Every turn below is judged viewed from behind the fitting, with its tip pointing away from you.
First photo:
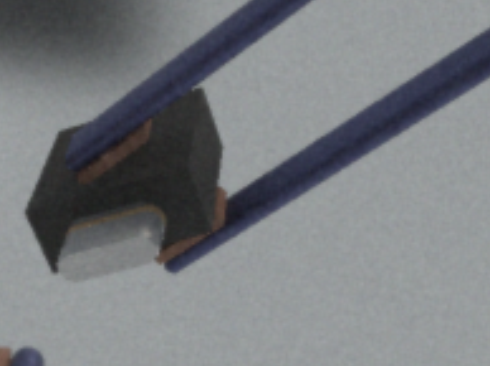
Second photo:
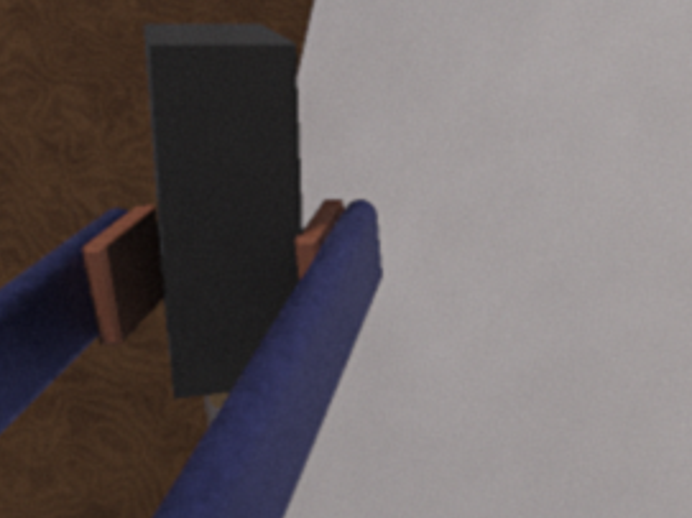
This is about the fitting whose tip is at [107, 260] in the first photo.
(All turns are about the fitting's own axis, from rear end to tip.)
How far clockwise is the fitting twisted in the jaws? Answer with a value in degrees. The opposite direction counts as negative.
-20
